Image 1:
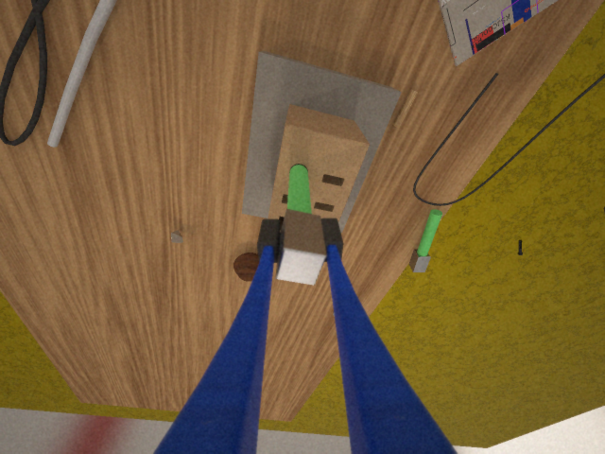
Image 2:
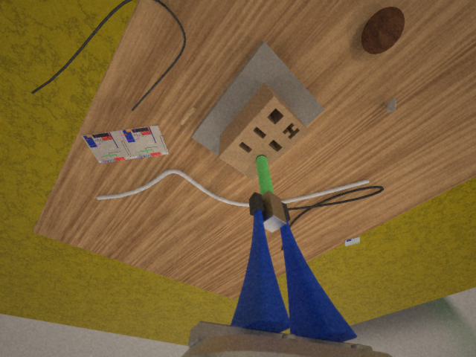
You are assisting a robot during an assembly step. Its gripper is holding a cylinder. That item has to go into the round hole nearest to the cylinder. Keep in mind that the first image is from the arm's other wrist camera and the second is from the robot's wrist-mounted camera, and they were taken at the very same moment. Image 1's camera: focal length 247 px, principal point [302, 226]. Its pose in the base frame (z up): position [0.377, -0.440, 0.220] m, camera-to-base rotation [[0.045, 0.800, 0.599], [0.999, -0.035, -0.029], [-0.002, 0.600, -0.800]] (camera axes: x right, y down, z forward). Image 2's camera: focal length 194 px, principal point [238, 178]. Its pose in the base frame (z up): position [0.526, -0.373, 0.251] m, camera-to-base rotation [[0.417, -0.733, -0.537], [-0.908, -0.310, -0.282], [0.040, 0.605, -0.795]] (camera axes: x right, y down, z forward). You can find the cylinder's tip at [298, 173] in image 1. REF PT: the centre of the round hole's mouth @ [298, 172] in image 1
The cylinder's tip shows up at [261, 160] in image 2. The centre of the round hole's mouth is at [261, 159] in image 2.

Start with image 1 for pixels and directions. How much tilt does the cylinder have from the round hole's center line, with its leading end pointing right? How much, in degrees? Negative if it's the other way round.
-1
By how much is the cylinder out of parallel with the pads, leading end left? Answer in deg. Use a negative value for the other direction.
0
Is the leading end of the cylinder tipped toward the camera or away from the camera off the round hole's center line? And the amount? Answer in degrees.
Away, 2 degrees
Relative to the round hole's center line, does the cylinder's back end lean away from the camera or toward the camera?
Toward
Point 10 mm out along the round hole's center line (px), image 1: [298, 180]
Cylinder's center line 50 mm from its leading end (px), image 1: [299, 217]
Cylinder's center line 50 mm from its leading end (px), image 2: [267, 193]
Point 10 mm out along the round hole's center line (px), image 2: [262, 164]
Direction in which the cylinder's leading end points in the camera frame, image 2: [0.00, -0.63, 0.78]
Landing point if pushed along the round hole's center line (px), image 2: [261, 159]
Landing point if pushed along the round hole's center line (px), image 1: [298, 172]
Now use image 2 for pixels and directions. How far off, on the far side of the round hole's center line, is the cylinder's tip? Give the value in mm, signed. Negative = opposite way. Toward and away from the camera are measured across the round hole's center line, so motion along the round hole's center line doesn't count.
0
